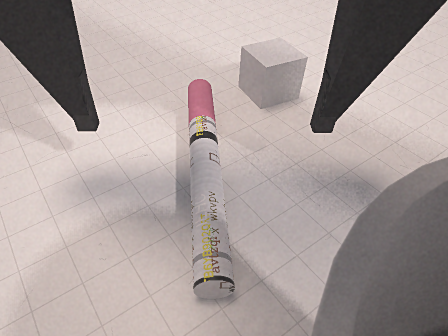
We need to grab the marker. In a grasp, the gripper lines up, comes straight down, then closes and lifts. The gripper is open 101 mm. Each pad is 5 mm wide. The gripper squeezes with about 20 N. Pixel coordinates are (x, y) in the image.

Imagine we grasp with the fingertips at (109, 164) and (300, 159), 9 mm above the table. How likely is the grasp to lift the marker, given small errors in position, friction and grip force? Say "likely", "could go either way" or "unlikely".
could go either way
